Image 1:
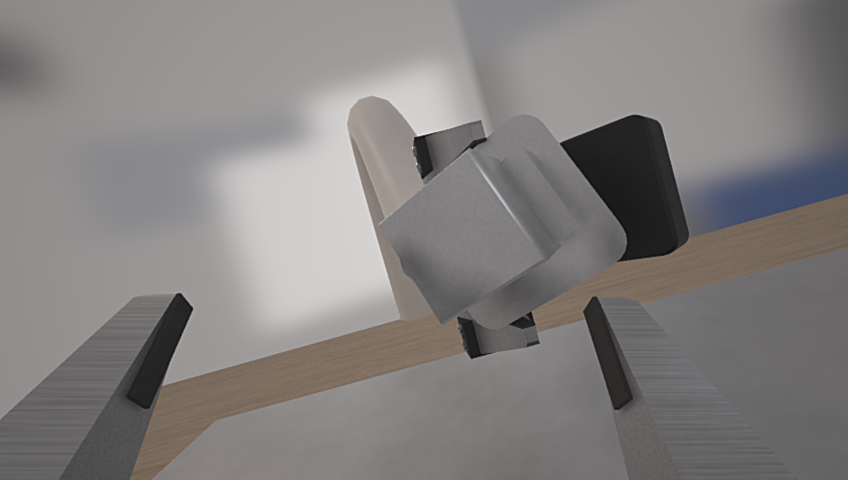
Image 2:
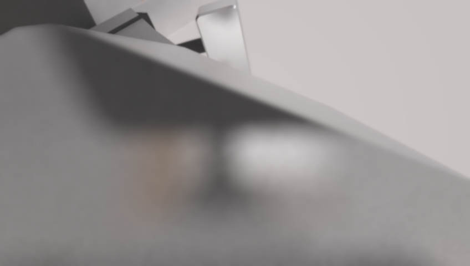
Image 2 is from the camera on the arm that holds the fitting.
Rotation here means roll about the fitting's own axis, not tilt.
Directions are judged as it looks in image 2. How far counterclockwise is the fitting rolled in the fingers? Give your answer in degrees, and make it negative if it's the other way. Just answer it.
-20

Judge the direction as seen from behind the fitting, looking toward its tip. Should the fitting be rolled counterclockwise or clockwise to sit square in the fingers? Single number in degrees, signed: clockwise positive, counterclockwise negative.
-20

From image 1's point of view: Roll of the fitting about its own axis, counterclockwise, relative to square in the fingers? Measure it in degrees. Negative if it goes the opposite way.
20

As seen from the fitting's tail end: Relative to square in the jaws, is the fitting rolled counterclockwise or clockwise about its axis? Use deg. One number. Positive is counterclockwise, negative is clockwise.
-20
